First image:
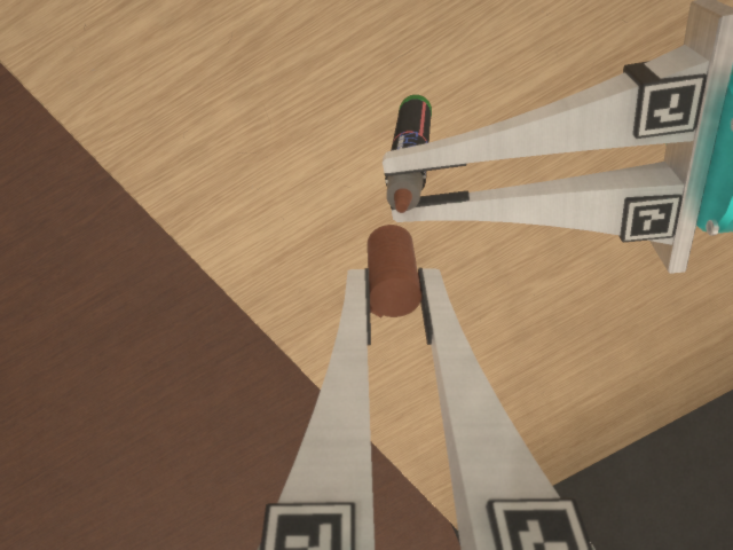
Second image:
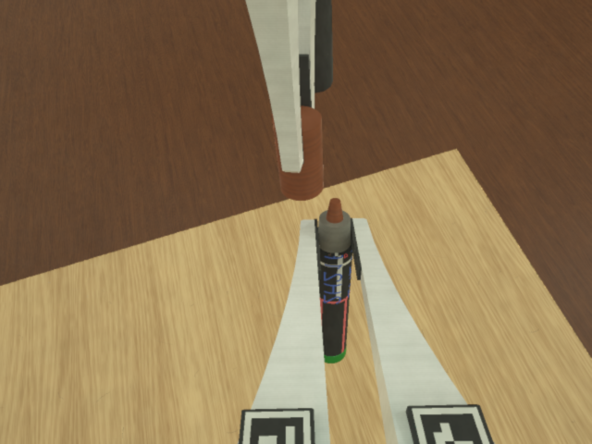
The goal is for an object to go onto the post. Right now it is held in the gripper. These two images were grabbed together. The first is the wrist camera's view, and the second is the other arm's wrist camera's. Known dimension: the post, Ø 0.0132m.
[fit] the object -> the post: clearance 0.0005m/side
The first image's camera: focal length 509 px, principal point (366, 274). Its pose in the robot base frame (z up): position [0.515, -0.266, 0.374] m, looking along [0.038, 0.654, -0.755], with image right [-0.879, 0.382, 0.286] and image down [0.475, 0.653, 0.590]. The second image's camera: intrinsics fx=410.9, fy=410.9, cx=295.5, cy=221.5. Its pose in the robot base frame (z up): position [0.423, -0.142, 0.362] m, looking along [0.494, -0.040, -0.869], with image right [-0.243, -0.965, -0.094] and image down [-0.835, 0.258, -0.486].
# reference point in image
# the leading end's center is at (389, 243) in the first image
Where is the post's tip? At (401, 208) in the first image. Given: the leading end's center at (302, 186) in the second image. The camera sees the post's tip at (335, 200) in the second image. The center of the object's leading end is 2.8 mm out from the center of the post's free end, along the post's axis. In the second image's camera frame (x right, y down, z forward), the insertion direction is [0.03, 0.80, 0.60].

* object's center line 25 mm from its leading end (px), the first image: (394, 289)
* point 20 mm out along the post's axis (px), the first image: (396, 241)
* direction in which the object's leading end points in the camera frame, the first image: [-0.02, -0.63, 0.77]
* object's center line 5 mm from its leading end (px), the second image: (301, 176)
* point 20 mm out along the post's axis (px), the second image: (336, 151)
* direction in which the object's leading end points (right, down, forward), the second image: [0.07, 0.70, 0.71]
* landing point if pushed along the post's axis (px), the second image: (302, 193)
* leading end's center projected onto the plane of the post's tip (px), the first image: (390, 238)
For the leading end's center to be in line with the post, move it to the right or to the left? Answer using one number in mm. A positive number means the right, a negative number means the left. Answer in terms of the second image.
12
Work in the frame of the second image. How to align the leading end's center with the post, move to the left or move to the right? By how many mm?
right, 12 mm
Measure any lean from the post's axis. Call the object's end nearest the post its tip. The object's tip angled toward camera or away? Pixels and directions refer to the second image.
away
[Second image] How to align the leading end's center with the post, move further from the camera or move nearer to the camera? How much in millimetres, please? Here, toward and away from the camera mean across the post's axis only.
nearer, 5 mm
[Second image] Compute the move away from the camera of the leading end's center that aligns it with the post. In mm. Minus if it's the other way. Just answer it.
-5
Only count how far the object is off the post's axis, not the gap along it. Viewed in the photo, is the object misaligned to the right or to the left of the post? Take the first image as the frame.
Left
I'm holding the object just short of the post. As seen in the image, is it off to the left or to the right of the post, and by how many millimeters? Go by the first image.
To the left, 2 mm
